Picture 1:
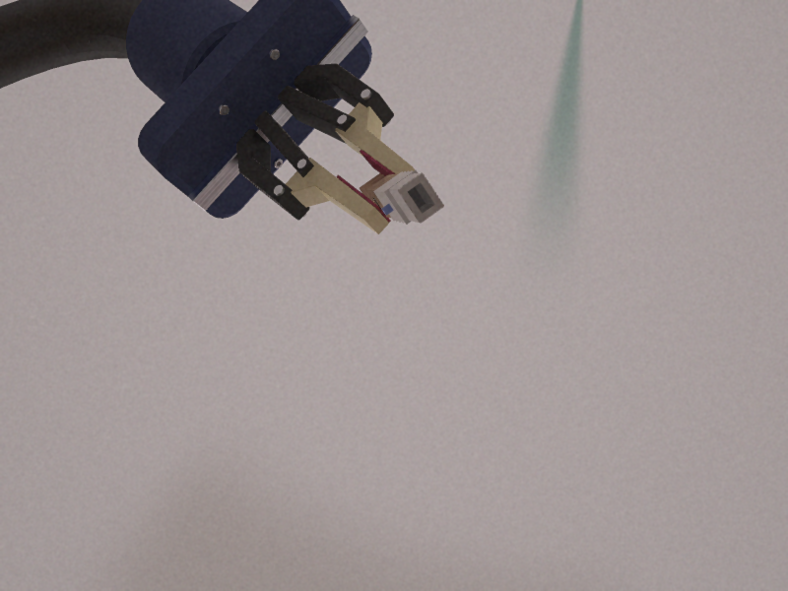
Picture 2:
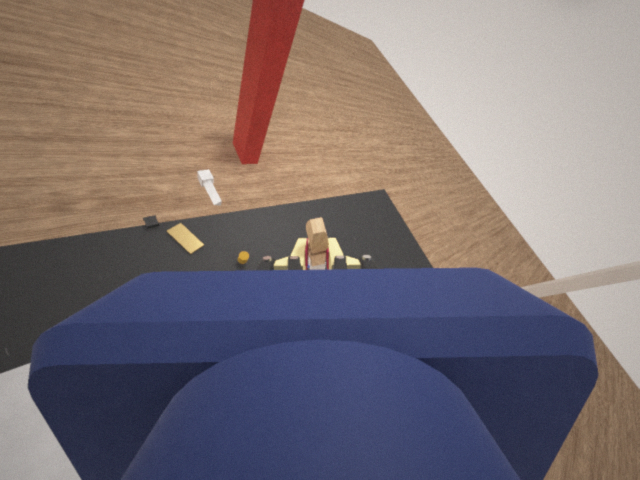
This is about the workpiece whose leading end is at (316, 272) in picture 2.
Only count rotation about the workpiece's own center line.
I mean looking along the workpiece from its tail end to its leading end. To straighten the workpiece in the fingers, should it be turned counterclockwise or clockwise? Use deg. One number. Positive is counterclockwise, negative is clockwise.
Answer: -13

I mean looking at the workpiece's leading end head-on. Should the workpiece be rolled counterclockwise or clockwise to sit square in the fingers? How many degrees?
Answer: 13 deg counterclockwise

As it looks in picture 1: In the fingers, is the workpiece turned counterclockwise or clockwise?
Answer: Clockwise

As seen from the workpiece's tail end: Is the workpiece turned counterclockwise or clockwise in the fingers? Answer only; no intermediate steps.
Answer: Counterclockwise
